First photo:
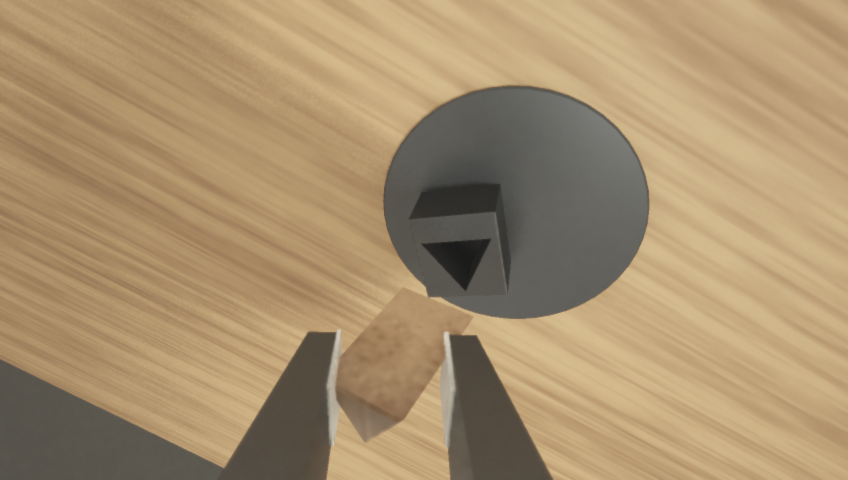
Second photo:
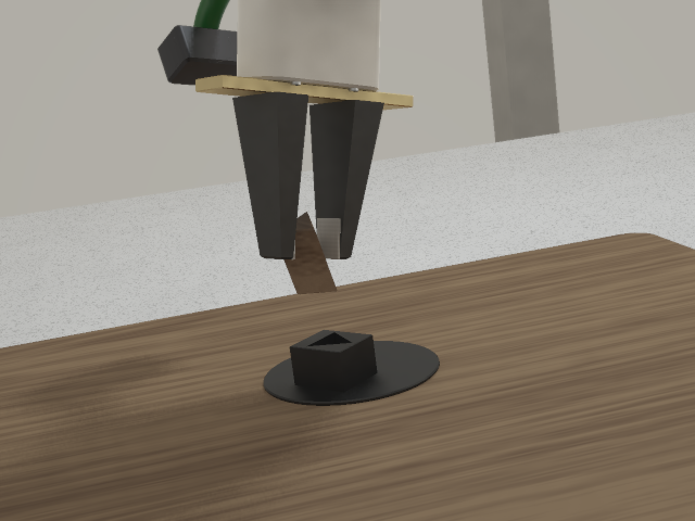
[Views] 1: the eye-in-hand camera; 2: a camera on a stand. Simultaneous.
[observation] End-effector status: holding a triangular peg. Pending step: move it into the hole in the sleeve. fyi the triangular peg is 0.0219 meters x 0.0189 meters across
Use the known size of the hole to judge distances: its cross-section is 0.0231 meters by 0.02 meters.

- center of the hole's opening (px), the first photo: (458, 258)
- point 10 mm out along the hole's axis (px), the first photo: (454, 276)

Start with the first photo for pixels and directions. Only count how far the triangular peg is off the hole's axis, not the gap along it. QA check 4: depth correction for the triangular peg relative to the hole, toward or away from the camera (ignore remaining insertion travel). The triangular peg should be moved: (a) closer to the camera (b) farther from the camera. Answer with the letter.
a

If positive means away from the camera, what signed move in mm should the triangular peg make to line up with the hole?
-1 mm
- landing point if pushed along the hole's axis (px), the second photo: (329, 341)

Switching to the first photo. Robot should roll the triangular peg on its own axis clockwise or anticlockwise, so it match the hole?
anticlockwise

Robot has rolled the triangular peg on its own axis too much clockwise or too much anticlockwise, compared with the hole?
clockwise

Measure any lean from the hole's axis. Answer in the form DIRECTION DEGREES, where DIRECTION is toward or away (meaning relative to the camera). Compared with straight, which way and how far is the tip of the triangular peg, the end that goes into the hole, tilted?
toward 8.1

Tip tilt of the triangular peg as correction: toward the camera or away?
As correction, the tip should be tilted 8.1° away from the camera.
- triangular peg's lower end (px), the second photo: (321, 286)
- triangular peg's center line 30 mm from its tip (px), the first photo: (376, 395)
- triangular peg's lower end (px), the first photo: (437, 315)
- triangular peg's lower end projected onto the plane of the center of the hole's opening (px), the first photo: (453, 259)
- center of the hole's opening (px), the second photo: (331, 340)
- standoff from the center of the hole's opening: 29 mm

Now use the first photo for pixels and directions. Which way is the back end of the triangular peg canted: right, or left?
It's canted left.
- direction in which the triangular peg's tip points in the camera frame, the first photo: [0.51, -0.54, 0.68]

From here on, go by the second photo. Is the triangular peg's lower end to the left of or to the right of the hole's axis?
left

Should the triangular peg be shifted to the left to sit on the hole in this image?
No
